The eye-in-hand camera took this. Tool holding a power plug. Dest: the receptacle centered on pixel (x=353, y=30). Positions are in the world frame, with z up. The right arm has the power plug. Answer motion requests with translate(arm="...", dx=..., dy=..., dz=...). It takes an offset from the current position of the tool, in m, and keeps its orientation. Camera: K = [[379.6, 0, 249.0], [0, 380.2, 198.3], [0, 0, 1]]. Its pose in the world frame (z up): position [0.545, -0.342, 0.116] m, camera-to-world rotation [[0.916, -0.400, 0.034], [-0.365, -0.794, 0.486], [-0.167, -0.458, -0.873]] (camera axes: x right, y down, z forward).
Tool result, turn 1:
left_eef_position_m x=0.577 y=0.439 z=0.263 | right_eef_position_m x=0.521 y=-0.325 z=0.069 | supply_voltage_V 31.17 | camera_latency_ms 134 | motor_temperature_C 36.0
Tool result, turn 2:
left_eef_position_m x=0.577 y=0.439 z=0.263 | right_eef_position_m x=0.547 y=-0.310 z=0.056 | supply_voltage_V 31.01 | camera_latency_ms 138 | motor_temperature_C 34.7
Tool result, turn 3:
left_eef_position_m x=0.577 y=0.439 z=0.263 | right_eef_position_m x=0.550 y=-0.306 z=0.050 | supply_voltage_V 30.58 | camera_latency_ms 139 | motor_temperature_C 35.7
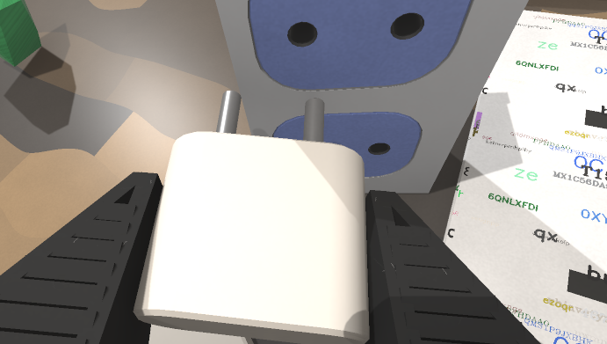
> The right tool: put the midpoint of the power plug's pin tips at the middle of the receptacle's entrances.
translate(arm="right", dx=0.016, dy=-0.006, dz=0.015)
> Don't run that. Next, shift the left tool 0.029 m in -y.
translate(arm="left", dx=0.000, dy=-0.029, dz=0.000)
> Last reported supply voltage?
30.58 V
